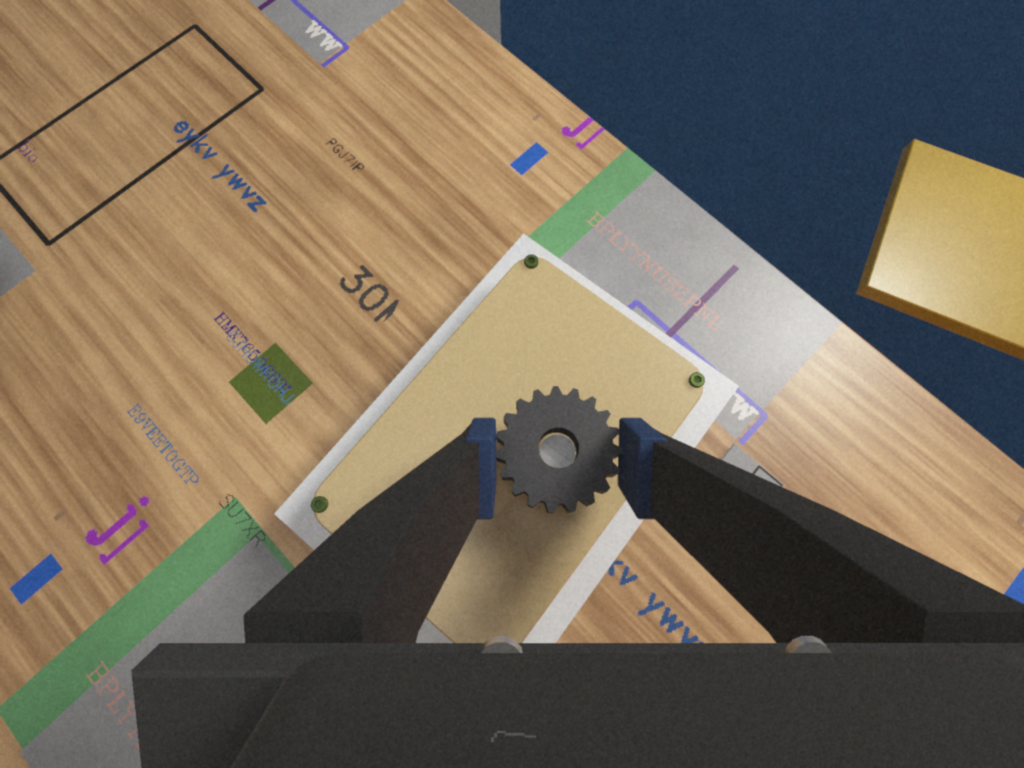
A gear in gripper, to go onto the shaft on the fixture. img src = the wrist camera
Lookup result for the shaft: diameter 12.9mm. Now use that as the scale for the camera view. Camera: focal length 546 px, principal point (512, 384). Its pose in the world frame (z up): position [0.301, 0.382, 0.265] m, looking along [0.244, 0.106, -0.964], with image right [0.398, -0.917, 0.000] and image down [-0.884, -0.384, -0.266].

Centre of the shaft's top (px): (557, 452)
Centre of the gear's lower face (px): (556, 452)
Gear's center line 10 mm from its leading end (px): (558, 447)
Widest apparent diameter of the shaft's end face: 37 px
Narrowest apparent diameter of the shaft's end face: 36 px
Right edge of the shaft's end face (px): (575, 452)
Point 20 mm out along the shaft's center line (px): (562, 443)
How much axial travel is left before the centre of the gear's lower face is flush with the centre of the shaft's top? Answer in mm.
Unclear from nearly end-on: about 0 to 8 mm. A side view would settle it.
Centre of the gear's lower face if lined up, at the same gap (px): (557, 452)
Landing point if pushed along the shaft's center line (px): (556, 452)
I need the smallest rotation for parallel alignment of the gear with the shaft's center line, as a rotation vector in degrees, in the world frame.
[0, 0, 0]
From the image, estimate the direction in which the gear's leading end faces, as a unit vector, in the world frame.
[0.00, 0.00, -1.00]
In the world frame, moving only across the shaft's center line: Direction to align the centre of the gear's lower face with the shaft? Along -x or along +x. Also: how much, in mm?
+x, 0.1 mm
